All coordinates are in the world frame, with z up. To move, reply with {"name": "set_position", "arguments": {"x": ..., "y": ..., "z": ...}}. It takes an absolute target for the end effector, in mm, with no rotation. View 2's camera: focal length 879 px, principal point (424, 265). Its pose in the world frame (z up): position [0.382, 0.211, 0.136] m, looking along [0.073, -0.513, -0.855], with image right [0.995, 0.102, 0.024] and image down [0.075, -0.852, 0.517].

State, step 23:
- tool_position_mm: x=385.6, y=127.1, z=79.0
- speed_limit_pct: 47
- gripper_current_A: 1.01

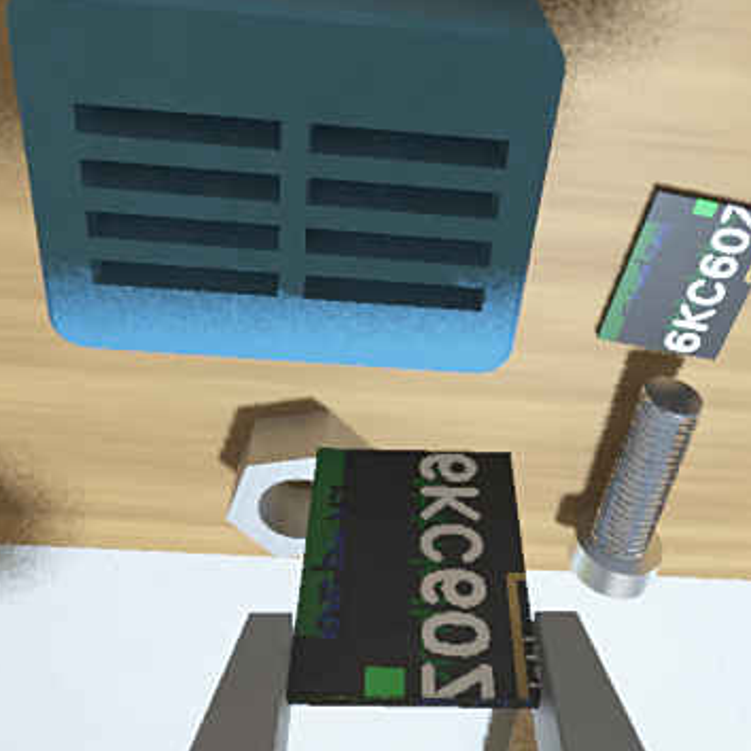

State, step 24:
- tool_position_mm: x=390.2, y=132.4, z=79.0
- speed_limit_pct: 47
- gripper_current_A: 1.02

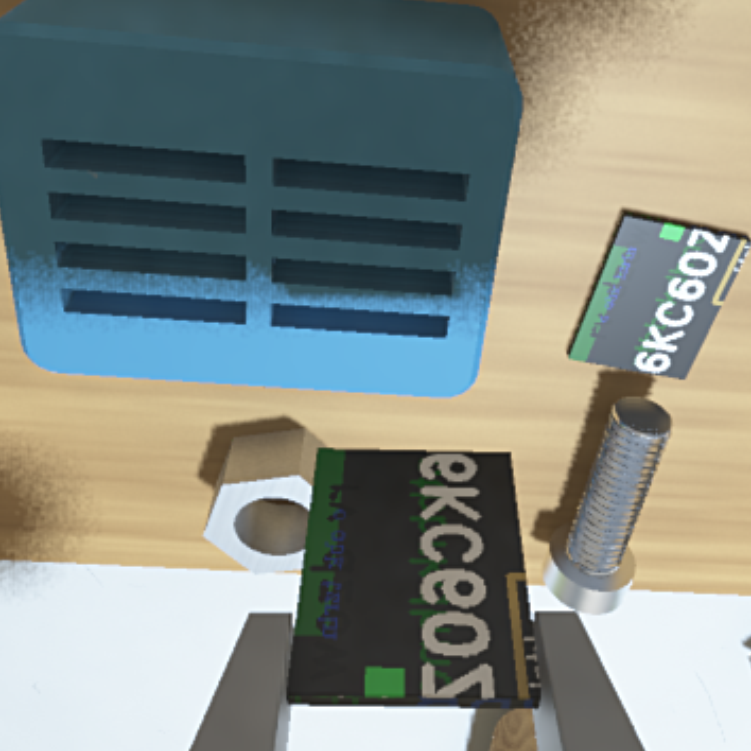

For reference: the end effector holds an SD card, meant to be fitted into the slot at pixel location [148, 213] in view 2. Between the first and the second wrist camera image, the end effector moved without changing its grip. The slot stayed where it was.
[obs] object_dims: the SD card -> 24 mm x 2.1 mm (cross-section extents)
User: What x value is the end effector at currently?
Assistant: 390.2 mm
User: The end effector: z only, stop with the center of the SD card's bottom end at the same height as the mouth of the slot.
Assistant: {"name": "set_position", "arguments": {"x": 390.2, "y": 132.4, "z": 54.6}}
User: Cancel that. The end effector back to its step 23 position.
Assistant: {"name": "set_position", "arguments": {"x": 385.6, "y": 127.1, "z": 79.0}}
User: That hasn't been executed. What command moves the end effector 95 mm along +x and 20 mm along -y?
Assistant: {"name": "set_position", "arguments": {"x": 485.2, "y": 112.4, "z": 79.0}}
